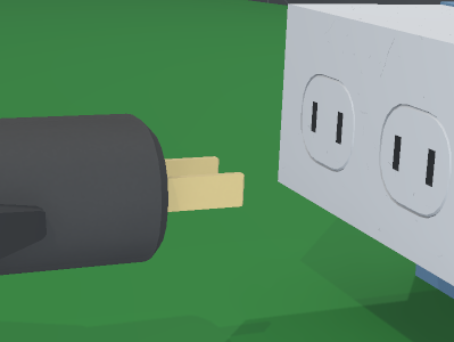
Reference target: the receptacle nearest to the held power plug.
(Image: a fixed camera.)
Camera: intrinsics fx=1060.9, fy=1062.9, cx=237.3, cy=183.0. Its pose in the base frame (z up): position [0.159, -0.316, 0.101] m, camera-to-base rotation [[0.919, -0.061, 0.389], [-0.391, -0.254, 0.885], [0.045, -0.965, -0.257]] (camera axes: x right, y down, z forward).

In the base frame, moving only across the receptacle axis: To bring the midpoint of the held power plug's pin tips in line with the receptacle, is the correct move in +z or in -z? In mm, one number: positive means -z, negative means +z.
-2.9

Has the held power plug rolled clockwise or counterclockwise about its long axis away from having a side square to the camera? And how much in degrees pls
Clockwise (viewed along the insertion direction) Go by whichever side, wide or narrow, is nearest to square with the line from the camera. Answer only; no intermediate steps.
16° clockwise

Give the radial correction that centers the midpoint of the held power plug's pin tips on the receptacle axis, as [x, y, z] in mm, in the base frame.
[0.0, -4.0, 2.9]

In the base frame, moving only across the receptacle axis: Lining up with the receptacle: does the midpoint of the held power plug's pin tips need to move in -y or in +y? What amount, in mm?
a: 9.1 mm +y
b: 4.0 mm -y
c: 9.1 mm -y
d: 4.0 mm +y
b

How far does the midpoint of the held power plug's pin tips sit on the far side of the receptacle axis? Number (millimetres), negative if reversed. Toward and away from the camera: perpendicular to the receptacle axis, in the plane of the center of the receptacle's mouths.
4.7

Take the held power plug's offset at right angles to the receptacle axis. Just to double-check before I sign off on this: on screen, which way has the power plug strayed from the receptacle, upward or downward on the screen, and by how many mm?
Downward, 1.7 mm

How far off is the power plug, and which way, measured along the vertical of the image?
1.7 mm toward the bottom

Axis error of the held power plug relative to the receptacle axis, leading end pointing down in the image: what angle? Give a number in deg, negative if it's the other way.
0

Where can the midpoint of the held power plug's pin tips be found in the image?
(229, 180)

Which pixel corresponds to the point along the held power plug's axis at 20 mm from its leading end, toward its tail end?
(130, 187)

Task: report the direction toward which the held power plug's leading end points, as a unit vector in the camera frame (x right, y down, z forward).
[0.92, -0.06, 0.39]

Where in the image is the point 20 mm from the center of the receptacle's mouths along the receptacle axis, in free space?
(326, 165)

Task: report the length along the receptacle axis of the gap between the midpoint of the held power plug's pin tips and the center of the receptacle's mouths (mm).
38.6

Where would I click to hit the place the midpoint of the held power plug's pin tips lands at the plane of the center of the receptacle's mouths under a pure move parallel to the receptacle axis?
(401, 169)

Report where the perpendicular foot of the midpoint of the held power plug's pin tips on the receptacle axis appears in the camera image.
(238, 170)
